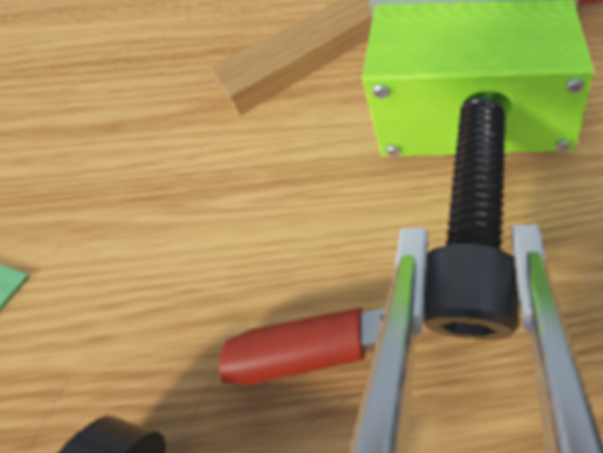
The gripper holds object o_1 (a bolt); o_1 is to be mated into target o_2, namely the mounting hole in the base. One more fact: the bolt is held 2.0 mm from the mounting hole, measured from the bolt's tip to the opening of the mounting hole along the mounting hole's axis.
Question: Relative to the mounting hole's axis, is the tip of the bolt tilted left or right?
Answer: Right

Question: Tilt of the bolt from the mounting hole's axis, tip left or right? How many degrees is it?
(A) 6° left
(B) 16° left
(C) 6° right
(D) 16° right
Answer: C

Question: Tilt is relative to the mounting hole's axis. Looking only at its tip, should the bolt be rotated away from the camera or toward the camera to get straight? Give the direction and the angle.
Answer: Away from the camera, 4°

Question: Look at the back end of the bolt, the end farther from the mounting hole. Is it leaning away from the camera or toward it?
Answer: Away
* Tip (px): (482, 110)
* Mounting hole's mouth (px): (486, 107)
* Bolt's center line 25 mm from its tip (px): (478, 183)
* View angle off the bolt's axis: 57°
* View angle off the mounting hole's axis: 52°
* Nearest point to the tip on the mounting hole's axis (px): (487, 112)
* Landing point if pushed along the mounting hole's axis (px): (482, 105)
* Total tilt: 7°
